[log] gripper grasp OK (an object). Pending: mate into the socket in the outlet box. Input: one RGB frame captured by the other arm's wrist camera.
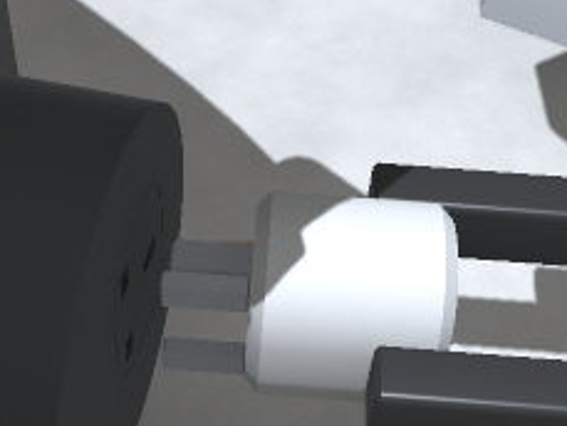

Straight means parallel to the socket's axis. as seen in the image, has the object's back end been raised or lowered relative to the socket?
it's been raised.

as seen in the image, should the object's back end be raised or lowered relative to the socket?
it should be lowered.

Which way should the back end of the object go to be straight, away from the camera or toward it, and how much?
Toward the camera, 5.4 degrees.
